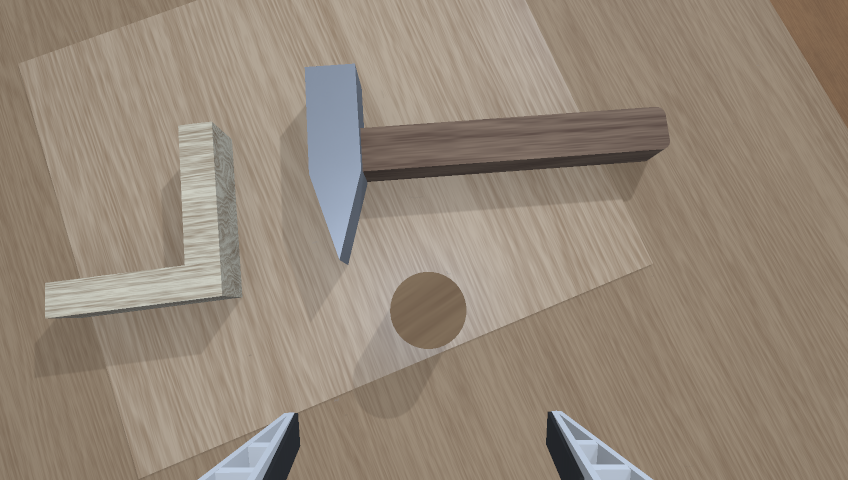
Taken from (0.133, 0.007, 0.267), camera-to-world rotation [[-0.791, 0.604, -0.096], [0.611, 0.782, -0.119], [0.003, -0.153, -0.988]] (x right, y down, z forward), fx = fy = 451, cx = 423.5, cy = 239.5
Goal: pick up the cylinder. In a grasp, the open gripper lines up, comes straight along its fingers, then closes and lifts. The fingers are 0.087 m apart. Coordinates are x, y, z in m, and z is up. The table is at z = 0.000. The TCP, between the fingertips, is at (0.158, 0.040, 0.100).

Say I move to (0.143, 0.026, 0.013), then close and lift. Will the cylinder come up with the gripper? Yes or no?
No

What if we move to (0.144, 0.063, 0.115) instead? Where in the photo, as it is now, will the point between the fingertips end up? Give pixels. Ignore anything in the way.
(504, 473)

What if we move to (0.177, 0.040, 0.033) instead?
(392, 418)
